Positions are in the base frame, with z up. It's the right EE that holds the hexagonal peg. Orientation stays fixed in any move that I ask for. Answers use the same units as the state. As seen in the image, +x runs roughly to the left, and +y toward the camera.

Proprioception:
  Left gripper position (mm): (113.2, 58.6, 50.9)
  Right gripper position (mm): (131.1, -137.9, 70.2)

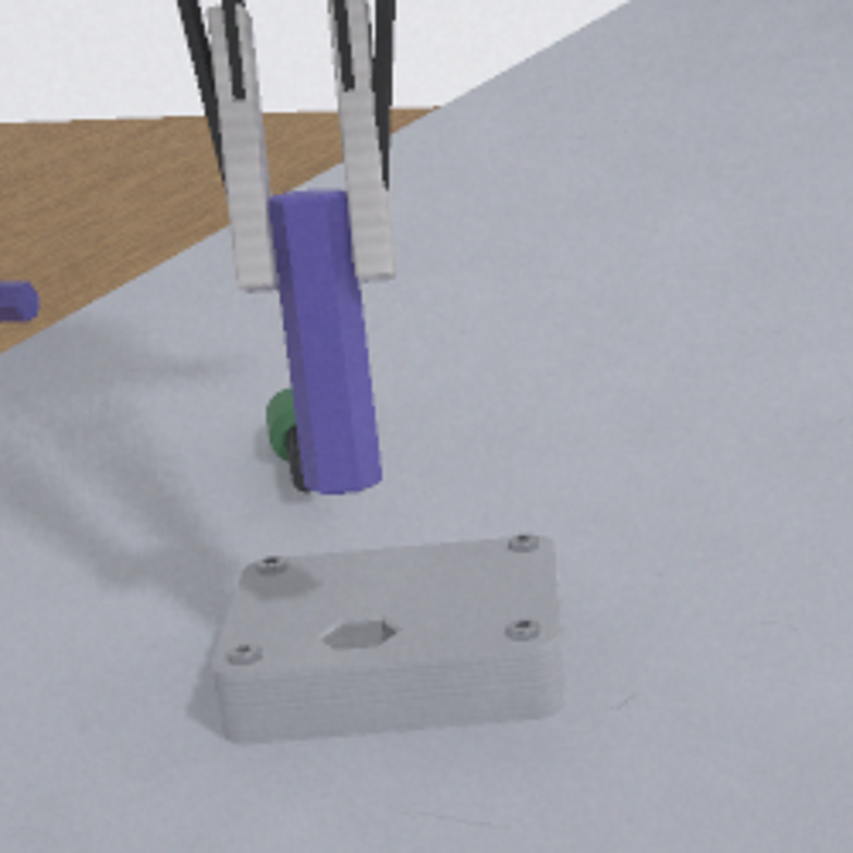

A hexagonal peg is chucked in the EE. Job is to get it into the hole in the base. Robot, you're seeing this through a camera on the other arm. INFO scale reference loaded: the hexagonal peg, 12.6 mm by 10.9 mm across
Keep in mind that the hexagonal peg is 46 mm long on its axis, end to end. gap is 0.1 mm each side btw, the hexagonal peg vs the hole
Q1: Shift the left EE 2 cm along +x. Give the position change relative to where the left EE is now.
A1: (20.0, 0.0, 0.0)
